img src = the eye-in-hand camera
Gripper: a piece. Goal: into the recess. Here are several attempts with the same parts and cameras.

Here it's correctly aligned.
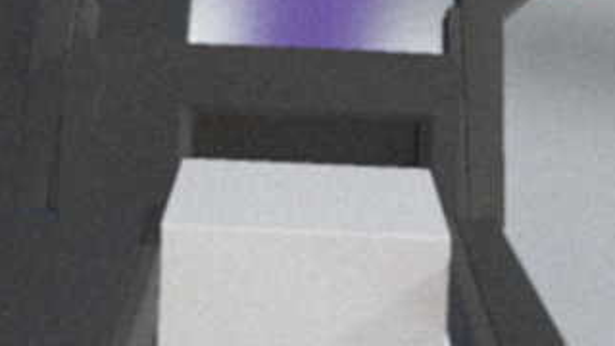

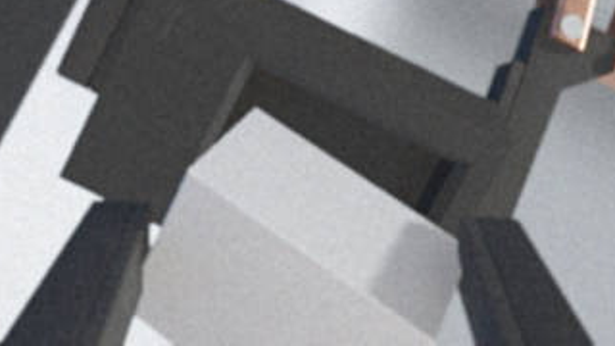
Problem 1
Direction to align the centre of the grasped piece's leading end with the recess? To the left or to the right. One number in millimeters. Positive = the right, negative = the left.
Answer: -1.3

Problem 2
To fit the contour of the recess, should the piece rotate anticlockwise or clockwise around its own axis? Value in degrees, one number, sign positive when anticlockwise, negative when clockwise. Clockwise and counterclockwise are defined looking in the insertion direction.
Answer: 0

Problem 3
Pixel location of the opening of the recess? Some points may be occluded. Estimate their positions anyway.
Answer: x=322, y=180

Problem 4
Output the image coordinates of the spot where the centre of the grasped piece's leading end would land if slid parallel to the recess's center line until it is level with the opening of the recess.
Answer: x=331, y=168

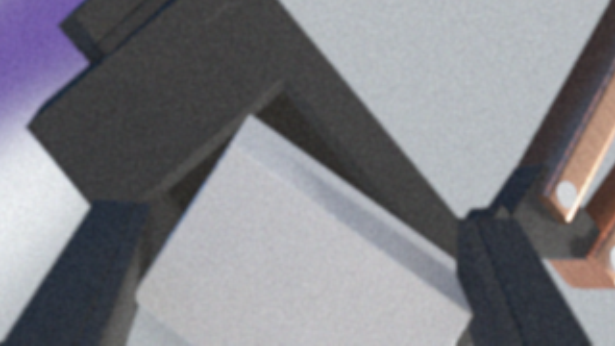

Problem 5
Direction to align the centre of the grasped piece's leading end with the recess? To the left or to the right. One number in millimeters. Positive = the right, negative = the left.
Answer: -0.6

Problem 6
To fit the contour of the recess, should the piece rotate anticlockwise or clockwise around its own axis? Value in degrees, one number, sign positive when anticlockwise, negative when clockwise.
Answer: -16

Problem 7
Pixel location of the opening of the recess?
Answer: x=301, y=243

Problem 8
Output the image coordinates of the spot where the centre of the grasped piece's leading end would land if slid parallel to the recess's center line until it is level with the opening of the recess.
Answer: x=304, y=239

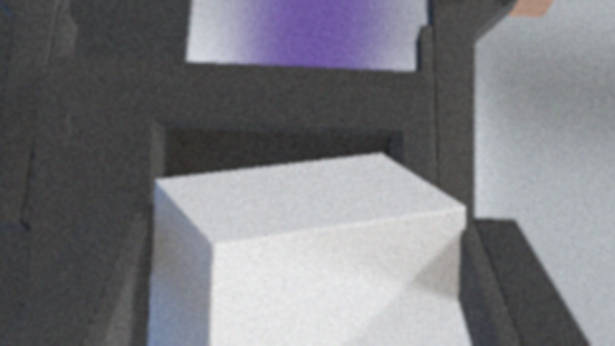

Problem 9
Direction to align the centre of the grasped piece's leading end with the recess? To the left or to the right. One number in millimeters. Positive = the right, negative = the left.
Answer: 0.3

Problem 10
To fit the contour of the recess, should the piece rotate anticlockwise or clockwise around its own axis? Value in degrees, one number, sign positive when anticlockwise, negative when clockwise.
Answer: 0

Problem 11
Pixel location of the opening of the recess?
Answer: x=274, y=210

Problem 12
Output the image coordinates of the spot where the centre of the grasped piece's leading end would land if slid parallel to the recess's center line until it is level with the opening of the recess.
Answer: x=274, y=196

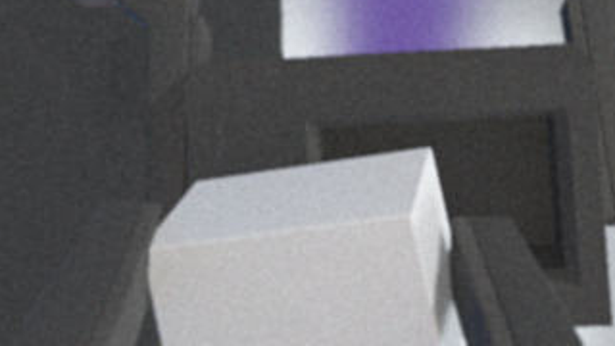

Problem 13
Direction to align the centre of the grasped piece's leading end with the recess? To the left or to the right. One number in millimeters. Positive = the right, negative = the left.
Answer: 17.8

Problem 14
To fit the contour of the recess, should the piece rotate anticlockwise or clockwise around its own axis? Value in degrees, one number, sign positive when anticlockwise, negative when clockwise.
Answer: -9

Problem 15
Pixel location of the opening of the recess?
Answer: x=441, y=202

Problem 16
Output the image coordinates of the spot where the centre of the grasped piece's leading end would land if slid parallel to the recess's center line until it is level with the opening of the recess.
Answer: x=331, y=202

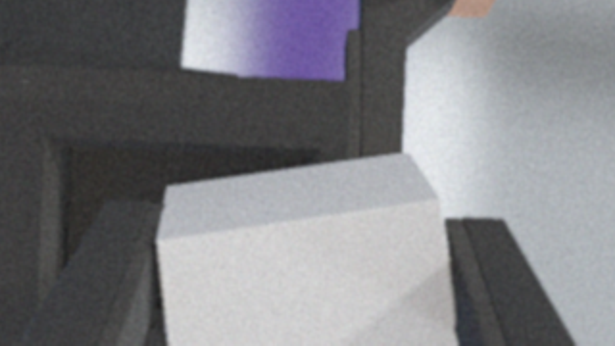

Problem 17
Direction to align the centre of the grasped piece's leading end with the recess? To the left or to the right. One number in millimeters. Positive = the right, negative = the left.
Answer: -18.4

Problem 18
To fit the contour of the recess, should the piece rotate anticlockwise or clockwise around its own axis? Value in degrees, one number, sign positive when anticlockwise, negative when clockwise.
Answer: -9

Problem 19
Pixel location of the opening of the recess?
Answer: x=177, y=236

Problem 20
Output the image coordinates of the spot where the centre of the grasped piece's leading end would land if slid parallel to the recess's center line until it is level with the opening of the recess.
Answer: x=299, y=235

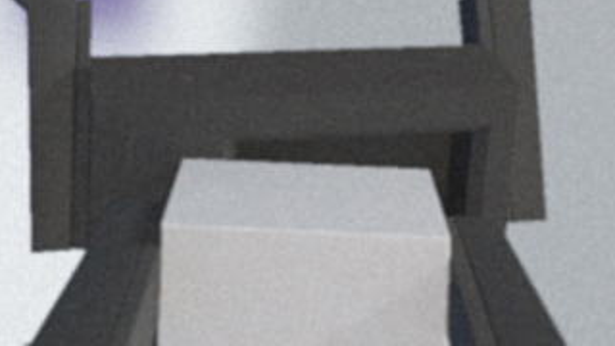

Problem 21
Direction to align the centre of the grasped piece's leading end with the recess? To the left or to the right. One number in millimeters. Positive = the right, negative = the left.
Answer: 8.8

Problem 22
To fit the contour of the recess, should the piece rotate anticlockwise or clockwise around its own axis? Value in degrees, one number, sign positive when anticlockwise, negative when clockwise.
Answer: 0

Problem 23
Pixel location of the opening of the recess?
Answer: x=355, y=215

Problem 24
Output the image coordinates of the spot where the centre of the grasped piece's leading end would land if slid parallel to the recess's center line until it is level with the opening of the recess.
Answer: x=295, y=218

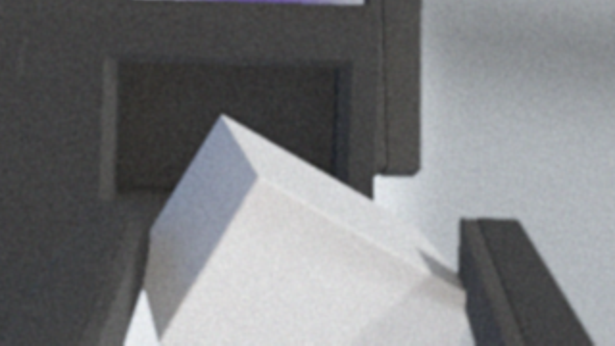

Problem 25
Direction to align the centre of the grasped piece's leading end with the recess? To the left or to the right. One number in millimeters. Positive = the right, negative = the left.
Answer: -8.5

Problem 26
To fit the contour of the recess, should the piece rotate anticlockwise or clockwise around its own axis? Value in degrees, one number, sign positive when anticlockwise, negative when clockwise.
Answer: 31

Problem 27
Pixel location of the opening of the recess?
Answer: x=226, y=140

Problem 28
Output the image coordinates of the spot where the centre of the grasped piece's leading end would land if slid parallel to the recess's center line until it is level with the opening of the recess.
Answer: x=276, y=182
